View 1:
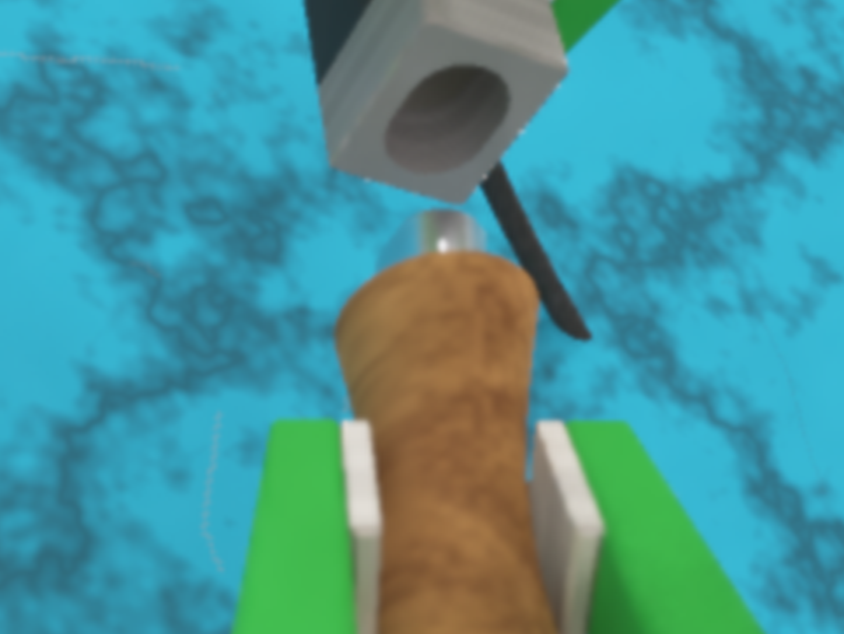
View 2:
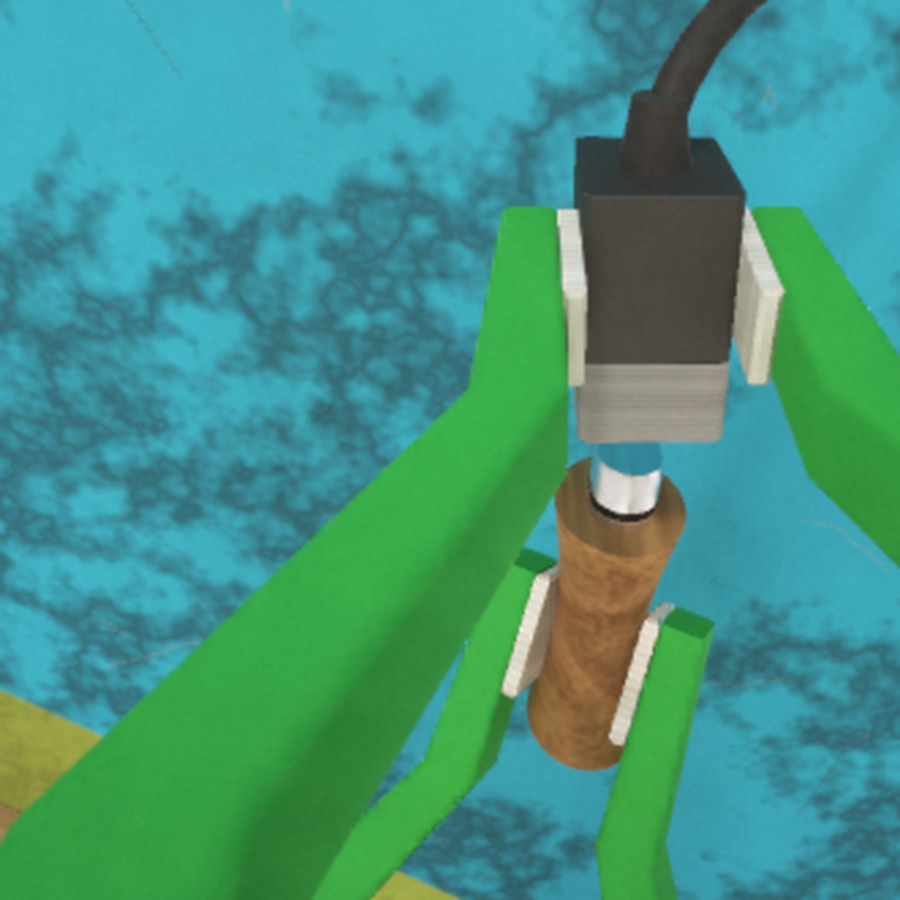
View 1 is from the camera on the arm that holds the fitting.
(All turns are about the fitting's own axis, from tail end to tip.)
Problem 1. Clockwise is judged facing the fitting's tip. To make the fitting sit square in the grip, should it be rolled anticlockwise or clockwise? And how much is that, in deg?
26° clockwise

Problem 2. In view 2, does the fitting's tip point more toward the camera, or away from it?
Toward

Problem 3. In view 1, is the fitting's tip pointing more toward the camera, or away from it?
Away
